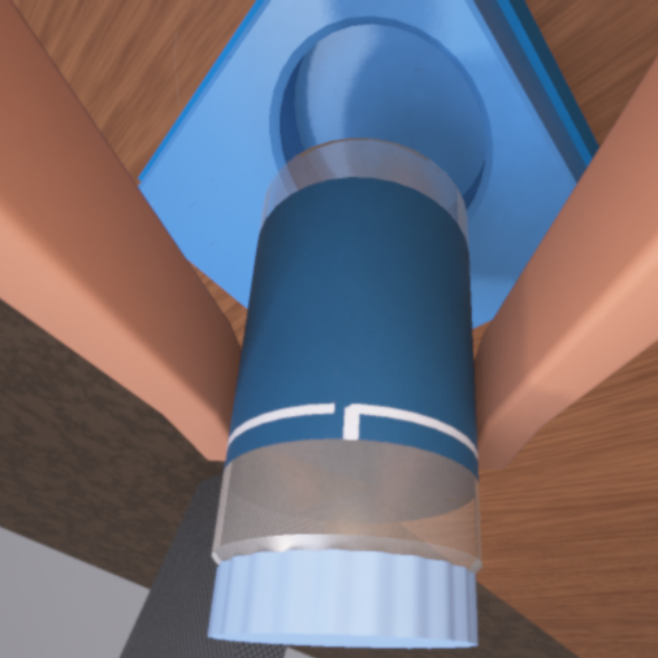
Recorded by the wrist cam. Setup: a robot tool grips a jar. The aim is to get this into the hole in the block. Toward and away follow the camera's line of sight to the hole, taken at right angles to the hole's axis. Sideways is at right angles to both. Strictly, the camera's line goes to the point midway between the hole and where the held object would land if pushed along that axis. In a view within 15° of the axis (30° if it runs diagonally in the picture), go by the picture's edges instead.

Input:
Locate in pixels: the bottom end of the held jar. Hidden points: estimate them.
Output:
[365, 229]

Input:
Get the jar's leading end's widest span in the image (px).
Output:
188 px

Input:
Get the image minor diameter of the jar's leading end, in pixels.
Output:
151 px

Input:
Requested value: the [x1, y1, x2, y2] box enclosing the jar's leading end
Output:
[271, 140, 459, 292]

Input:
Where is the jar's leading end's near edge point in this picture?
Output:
[401, 147]

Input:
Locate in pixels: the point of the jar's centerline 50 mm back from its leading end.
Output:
[357, 404]

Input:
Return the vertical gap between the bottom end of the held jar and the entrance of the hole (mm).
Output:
15.6 mm

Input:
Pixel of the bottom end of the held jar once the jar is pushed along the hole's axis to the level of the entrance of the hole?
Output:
[379, 193]

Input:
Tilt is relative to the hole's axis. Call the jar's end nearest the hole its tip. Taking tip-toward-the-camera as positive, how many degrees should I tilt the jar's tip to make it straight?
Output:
-5.5 degrees

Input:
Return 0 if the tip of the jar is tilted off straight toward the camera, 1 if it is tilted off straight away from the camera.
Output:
0

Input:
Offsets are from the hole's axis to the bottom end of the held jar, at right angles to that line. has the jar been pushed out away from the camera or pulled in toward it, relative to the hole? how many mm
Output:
pushed out away from the camera, 8.3 mm
